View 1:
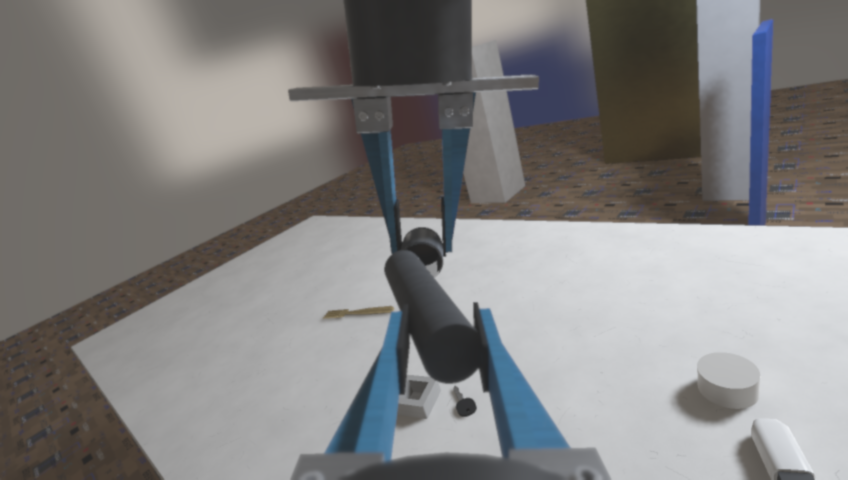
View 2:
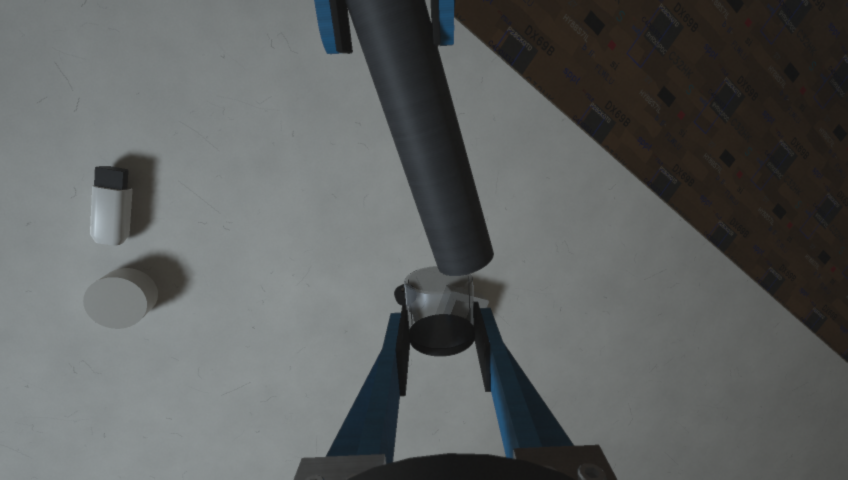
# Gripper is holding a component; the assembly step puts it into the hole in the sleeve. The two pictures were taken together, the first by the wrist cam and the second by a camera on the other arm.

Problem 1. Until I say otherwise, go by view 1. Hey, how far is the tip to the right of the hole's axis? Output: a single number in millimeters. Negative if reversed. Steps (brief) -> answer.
Tip at (402, 268), hole at (421, 262)
Gap along the axis ≈ 6.4 mm
Pushed straight in, it lands at (403, 263)
Its miss has a component of 17.4 px left
Scale that way ≈ 1.78 px/mm
Offset = 17.4 / 1.78 = 9.8 mm
So: -9.8

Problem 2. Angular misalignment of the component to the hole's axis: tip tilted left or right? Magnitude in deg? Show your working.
Tip at (402, 268)
50 mm back along its center line: (421, 300)
If it were straight, that would be at (395, 317)
The difference has a component of 24.7 px right
At about 2.32 px/mm, that's 24.7 / 2.32 = 10.6 mm
Its rear end leans asin(10.6 / 50) = 12° that way, so its tip points left
So: Left, 12 degrees

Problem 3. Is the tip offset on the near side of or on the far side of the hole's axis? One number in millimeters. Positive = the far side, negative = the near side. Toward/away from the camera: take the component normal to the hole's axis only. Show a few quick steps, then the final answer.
View 1: tip at (402, 268), hole at (421, 262)
View 2: tip at (465, 259), hole at (438, 278)
Let g be the gap along the axis, d the offset away from view 1's camera, and s the offset to the right in view 1
s ≈ -9.8 mm
In view 1 it looks 4.1 mm out along the axis: 0.41 g + 0.91 d + 0.05 s = 4.1
In view 2 it looks 6.1 mm out along the axis: 0.92 g + 0.4 d + 0.06 s = 6.1
Solving: g = 6.3 mm, d = 2.2 mm
So: 2.2

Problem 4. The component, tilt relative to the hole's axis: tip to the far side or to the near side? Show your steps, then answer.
Tip at (402, 268)
50 mm back along its center line: (421, 300)
If it were straight, that would be at (395, 317)
The difference has a component of 17.1 px to the near side
At about 2.02 px/mm, that's 17.1 / 2.02 = 8.5 mm
Its rear end leans asin(8.5 / 50) = 10° that way, so its tip points to the far side
So: Far side
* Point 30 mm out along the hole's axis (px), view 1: (419, 286)
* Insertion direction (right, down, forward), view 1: [0.02, -0.36, 0.93]
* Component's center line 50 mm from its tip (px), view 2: (423, 122)
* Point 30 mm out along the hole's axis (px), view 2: (433, 196)
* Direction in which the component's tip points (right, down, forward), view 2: [0.30, 0.86, 0.42]
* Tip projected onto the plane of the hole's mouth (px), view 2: (465, 275)

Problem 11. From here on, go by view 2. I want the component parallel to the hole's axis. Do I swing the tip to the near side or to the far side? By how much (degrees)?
Near side, 8 degrees

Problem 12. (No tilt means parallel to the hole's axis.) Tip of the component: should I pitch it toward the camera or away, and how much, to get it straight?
Toward, 8°

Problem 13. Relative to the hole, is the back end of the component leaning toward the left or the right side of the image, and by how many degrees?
Toward the left side, 13 degrees

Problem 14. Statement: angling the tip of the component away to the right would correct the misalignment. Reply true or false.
false
